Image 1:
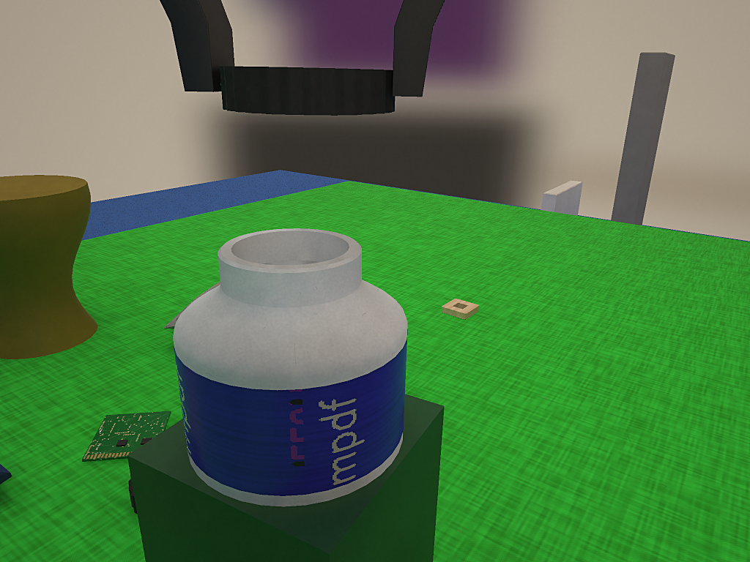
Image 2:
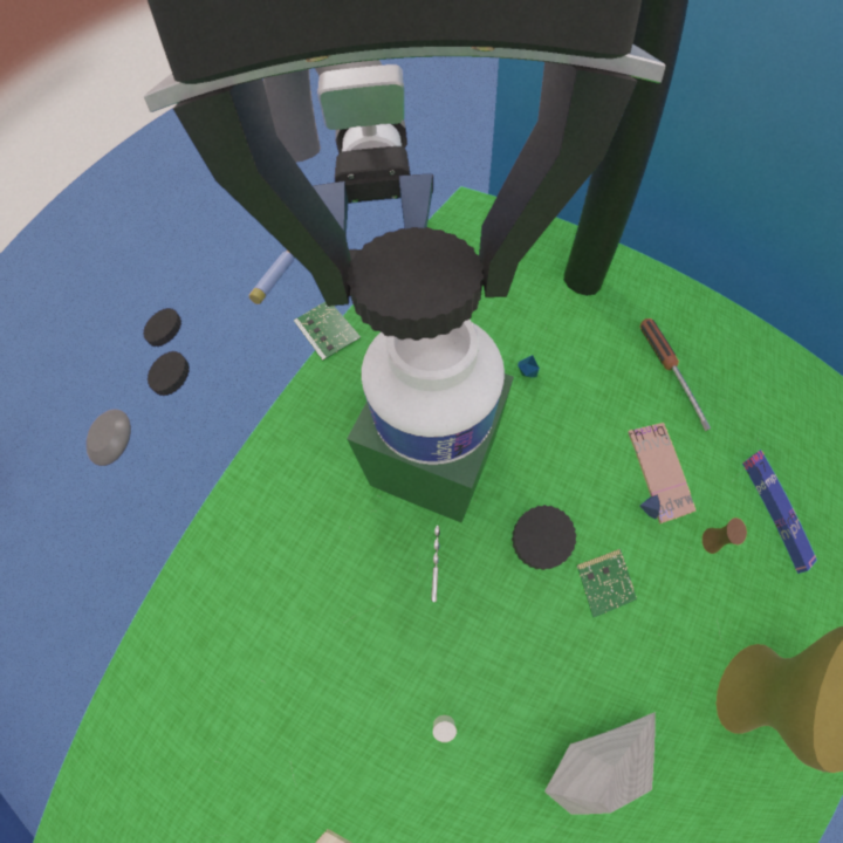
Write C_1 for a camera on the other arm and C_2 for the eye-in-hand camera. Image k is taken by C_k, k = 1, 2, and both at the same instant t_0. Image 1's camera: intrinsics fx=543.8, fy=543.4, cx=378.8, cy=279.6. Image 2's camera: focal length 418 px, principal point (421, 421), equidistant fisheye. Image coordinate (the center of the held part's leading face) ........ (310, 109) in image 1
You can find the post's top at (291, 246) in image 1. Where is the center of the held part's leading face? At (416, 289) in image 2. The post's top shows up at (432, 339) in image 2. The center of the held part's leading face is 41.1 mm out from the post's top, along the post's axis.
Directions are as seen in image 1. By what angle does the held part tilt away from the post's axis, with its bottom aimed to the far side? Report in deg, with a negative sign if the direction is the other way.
0

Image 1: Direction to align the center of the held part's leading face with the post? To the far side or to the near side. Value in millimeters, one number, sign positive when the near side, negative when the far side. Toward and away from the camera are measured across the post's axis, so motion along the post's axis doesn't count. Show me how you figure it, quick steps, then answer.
Image 1: bottom at (310, 109), post at (291, 246)
Image 2: bottom at (416, 289), post at (432, 339)
Let g be the gap along the axis, d the offset away from image 1's camera, and s the offset to the right in image 1
s ≈ 7.1 mm
In image 1 it looks 40.8 mm out along the axis: 0.96 g + 0.29 d - 0.01 s = 40.8
In image 2 it looks 19.6 mm out along the axis: 0.6 g - 0.78 d - 0.18 s = 19.6
Solving: g = 41.1 mm, d = 4.9 mm
Final answer: 4.9

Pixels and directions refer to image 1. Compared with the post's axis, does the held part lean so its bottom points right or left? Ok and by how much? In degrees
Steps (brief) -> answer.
Bottom at (310, 109)
10 mm back along its center line: (309, 73)
If it were straight, that would be at (309, 73)
The difference has a component of 0.0 px right
At about 3.44 px/mm, that's 0.0 / 3.44 = 0.0 mm
Its tail end leans asin(0.0 / 10) = 0° that way
Final answer: 0°

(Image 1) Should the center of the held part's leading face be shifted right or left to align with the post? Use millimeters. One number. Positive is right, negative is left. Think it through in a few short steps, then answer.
Bottom at (310, 109), post at (291, 246)
Gap along the axis ≈ 41.1 mm
Pushed straight on, it lands at (313, 241)
Its miss has a component of 22.3 px right
Scale that way ≈ 3.15 px/mm
Offset = 22.3 / 3.15 = 7.1 mm
Final answer: -7.1
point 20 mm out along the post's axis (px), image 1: (288, 183)
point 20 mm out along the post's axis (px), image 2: (431, 311)
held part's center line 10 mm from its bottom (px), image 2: (415, 270)
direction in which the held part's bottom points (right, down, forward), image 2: [0.03, 0.44, 0.90]
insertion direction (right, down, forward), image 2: [0.03, 0.44, 0.90]
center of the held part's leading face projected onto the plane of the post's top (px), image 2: (420, 350)
